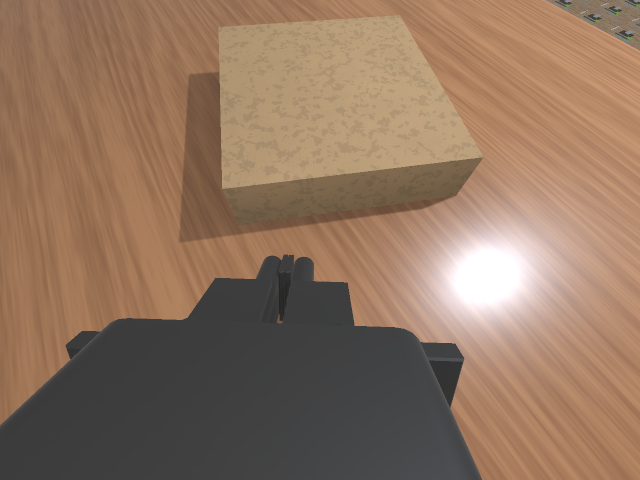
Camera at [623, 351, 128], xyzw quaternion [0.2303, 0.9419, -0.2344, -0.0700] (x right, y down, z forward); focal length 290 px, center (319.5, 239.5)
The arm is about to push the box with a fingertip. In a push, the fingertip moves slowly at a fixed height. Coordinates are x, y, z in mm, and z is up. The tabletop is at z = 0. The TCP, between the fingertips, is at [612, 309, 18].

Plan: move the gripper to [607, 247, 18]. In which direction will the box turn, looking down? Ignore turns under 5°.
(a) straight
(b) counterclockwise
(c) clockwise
c

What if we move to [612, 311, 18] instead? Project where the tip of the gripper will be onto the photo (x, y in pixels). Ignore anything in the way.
[290, 281]
